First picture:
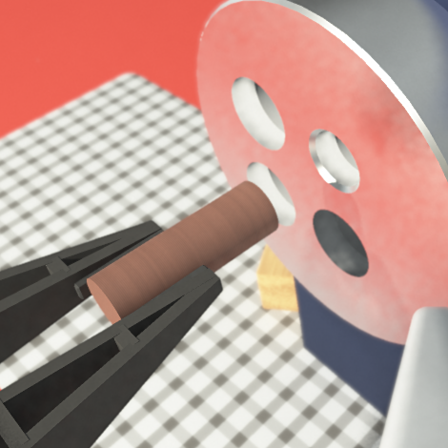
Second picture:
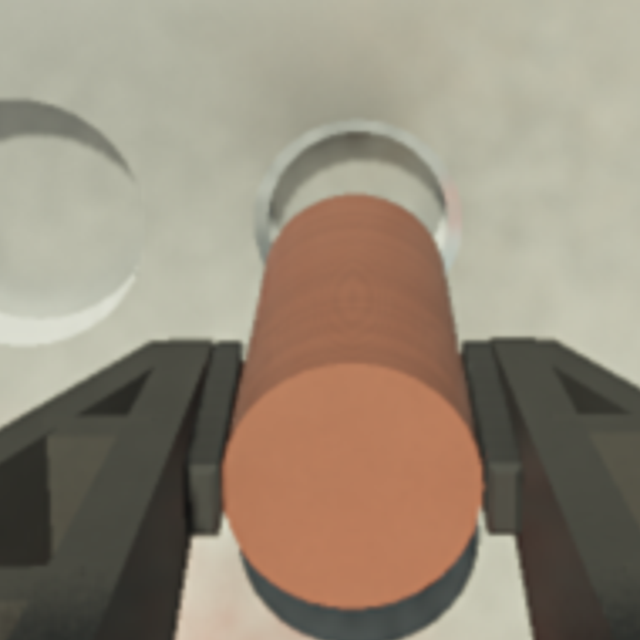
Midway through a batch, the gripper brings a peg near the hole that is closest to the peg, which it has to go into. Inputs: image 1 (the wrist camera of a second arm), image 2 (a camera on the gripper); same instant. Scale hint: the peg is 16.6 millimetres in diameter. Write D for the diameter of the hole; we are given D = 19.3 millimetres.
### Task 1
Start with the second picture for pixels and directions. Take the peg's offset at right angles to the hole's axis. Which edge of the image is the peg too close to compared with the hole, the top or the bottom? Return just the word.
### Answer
top

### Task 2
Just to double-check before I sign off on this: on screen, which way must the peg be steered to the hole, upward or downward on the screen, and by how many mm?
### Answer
Downward, 1.2 mm

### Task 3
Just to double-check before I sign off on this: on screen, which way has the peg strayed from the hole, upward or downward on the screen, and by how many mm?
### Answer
Upward, 1.2 mm
